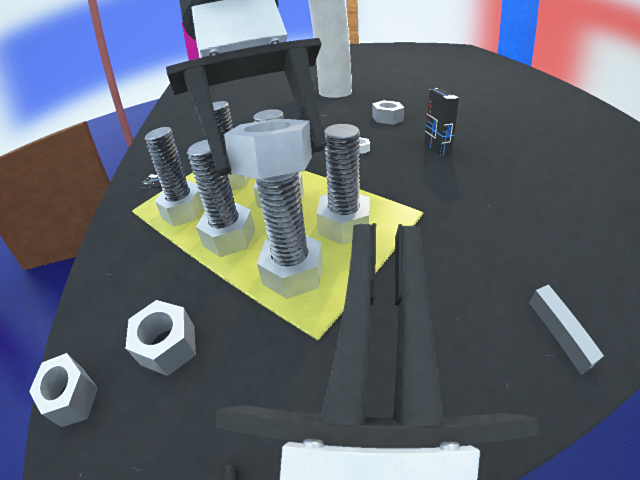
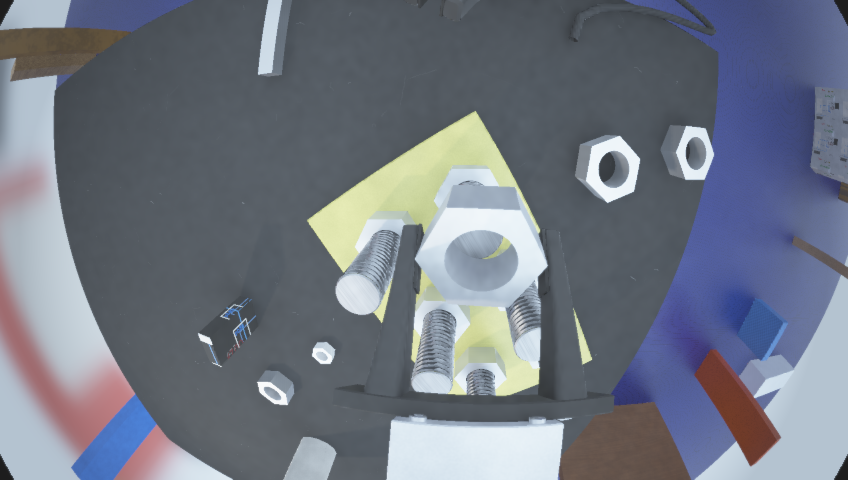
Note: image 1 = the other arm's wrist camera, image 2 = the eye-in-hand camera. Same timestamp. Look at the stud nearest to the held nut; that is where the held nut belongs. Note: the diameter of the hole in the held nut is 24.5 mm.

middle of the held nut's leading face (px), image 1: [271, 164]
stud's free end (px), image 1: [276, 169]
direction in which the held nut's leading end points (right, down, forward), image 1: [0.05, 0.86, 0.51]
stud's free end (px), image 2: [475, 234]
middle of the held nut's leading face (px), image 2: [482, 232]
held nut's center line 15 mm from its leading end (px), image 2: [481, 253]
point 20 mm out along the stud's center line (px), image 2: [477, 254]
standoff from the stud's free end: 5.0 mm
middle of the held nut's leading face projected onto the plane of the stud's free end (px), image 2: [481, 228]
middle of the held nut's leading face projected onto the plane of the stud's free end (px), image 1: [273, 173]

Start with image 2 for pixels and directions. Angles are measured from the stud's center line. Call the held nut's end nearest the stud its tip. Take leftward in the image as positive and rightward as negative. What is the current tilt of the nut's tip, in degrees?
-6°

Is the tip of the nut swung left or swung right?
It's swung right.

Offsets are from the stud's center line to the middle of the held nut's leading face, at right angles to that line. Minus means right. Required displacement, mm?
2.9 mm

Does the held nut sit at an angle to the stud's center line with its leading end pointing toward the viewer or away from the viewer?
toward

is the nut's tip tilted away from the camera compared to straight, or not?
no

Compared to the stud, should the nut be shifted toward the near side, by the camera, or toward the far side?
Toward the far side, 2.0 mm.

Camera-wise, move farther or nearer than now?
Farther

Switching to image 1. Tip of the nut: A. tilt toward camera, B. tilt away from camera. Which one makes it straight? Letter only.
B

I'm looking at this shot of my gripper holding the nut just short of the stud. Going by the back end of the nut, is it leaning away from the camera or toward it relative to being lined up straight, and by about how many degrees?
Away from the camera, 11°
